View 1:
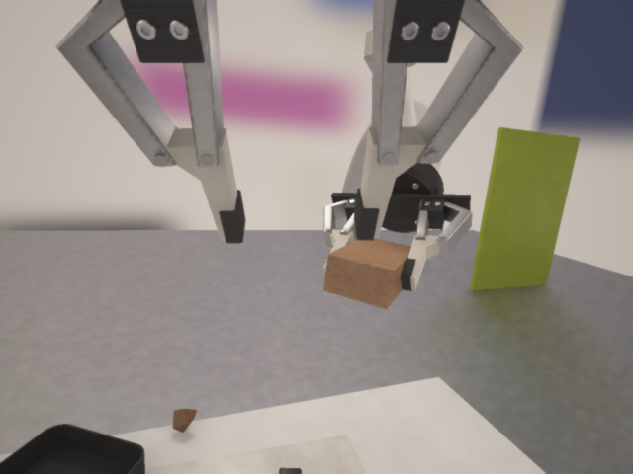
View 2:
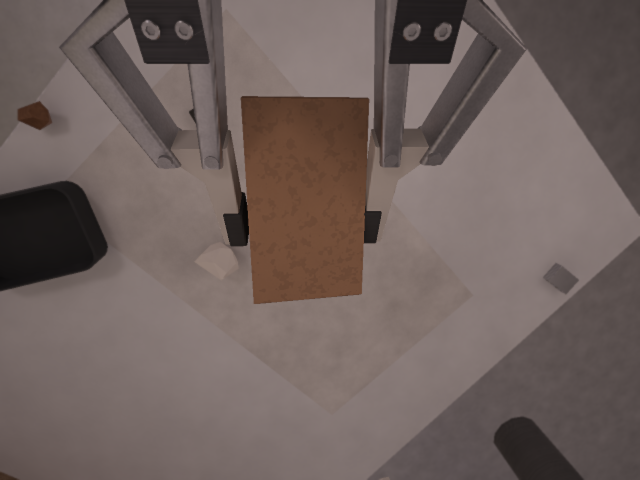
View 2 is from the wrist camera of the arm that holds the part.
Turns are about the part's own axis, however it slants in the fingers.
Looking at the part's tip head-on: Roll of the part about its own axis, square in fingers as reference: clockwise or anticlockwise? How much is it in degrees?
clockwise, 8.3°
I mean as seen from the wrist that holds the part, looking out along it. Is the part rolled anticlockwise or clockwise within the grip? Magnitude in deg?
anticlockwise, 8.3°
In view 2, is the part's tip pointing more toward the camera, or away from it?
away
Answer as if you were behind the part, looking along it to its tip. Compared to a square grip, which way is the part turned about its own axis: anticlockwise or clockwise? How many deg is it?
anticlockwise, 8.3°
